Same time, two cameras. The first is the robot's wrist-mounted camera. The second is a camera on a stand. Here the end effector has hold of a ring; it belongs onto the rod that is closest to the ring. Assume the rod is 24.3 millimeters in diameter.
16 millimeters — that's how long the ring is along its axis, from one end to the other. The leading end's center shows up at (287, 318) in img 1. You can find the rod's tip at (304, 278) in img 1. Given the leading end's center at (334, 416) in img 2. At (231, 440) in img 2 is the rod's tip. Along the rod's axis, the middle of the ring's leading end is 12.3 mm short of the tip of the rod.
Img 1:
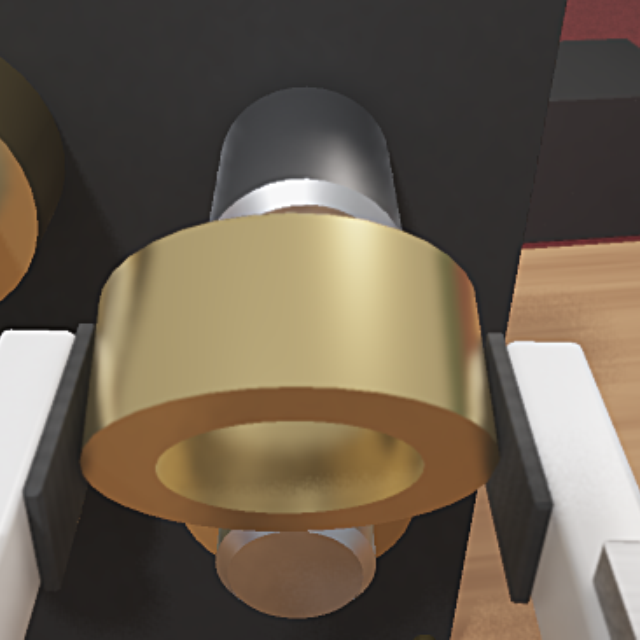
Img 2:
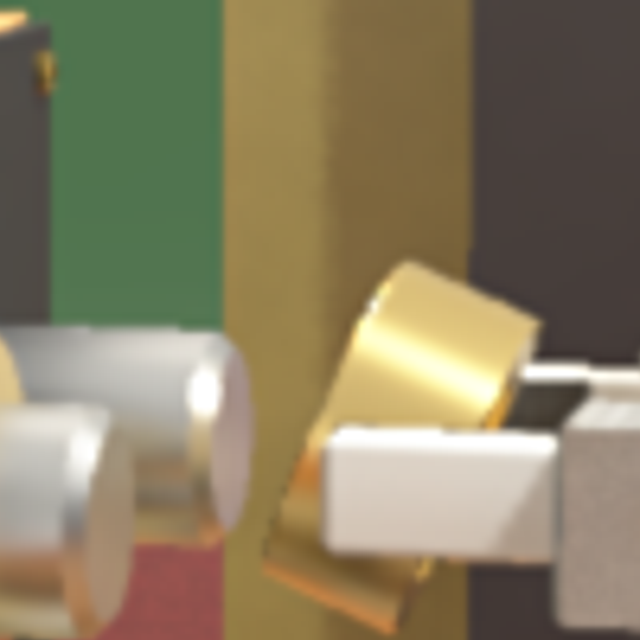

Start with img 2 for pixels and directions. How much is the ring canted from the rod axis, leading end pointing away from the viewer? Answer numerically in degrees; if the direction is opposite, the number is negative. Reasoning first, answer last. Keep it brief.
If it were straight, the ring would be seen about 78° from end-on
It's seen about 85° from end-on
Its tail end leans 85 - 78 = 7° away from the viewer, so its leading end points toward the viewer
Answer: -7

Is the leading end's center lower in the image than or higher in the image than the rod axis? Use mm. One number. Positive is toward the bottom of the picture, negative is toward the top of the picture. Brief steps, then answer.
Leading end at (334, 416), rod at (231, 440)
Gap along the axis ≈ 12.3 mm
Pushed straight on, it lands at (228, 412)
Its miss has a component of 28.1 px toward the top of the picture
Scale that way ≈ 8.86 px/mm
Offset = 28.1 / 8.86 = 3.2 mm
Answer: -3.2

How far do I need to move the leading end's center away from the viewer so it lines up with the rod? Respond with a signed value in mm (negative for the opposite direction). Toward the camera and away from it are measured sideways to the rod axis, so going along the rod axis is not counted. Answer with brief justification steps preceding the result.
Img 2: leading end at (334, 416), rod at (231, 440)
Img 1: leading end at (287, 318), rod at (304, 278)
Let g be the gap along the axis, d the offset away from img 2's camera, and s the offset downward in img 2
s ≈ -3.2 mm
In img 2 it looks 11.4 mm out along the axis: 0.97 g + 0.23 d = 11.4
In img 1 it looks -1.8 mm across the axis (right is positive): 0.98 d - 0.19 s = -1.8
Solving: g = 12.3 mm, d = -2.5 mm
Answer: +2.5

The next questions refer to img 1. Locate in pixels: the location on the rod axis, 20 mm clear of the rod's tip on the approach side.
(304, 395)

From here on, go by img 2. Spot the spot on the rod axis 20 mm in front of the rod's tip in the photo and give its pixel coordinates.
(405, 447)

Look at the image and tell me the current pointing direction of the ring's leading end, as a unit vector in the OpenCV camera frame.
[-0.89, -0.42, 0.17]

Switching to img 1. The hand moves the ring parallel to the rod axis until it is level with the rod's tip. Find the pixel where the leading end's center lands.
(289, 252)
